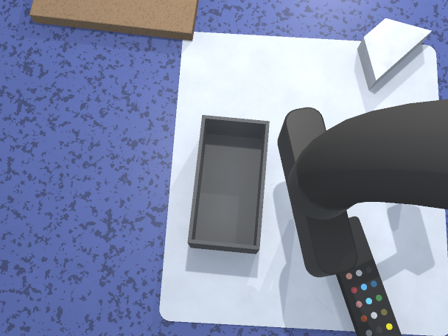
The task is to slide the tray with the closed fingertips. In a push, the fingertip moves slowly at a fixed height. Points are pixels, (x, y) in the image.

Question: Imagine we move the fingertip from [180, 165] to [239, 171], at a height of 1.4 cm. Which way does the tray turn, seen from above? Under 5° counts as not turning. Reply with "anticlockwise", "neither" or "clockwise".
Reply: clockwise
